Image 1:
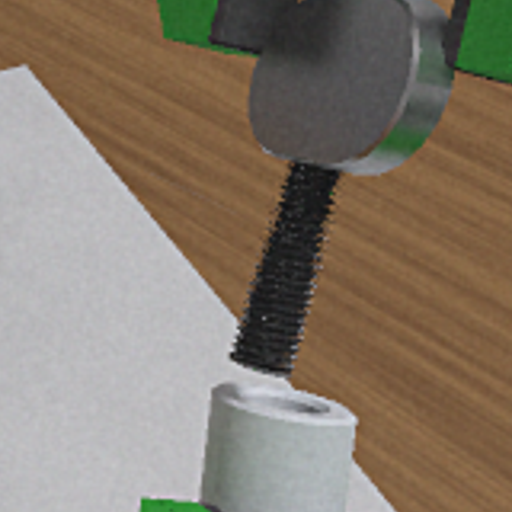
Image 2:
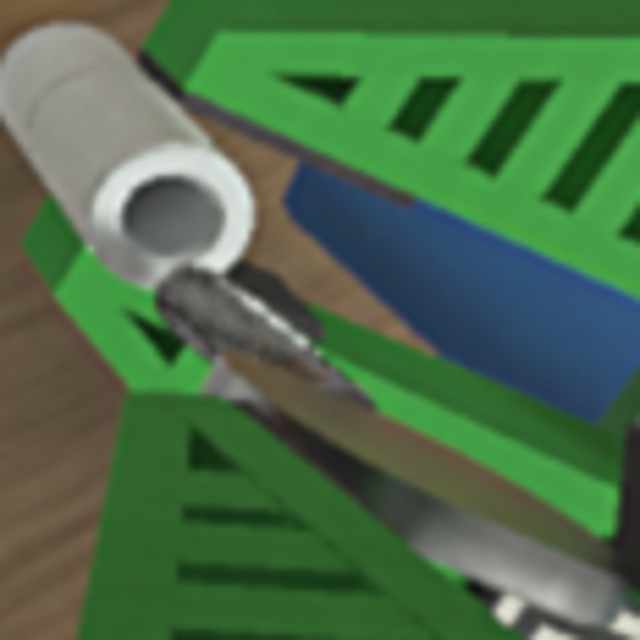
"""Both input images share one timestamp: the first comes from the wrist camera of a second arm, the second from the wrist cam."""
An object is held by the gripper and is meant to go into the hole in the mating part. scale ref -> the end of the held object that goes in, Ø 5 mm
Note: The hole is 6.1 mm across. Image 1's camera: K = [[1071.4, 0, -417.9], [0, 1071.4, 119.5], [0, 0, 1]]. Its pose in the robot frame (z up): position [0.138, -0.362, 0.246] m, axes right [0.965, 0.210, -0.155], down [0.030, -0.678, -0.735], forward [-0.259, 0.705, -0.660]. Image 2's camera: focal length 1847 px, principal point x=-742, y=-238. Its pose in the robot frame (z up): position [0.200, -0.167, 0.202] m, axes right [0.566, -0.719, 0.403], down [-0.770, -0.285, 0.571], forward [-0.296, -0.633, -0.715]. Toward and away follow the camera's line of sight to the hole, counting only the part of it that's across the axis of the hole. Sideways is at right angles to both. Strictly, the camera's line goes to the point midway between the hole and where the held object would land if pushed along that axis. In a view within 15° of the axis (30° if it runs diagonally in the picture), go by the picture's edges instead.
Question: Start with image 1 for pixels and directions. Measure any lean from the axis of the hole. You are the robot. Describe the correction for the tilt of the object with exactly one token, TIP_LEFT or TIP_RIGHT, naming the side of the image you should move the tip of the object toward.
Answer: TIP_RIGHT

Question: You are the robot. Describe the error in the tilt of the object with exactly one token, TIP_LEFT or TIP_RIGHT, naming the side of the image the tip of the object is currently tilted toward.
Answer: TIP_LEFT

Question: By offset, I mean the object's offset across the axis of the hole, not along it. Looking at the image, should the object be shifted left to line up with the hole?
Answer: No

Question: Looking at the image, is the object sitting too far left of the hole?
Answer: Yes

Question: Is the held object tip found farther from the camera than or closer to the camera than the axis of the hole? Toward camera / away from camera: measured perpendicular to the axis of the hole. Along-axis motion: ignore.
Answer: Closer

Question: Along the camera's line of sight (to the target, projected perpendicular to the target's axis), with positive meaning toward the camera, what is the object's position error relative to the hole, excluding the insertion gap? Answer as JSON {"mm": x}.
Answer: {"mm": 4}
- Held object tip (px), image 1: x=259, y=368
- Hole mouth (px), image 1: x=282, y=399
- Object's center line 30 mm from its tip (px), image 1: x=354, y=26
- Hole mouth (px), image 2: x=169, y=219
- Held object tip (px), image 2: x=189, y=298
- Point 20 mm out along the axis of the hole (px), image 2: x=294, y=376
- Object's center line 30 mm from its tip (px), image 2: x=460, y=526
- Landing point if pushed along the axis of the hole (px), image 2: x=172, y=275
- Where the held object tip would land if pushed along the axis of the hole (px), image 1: x=255, y=404
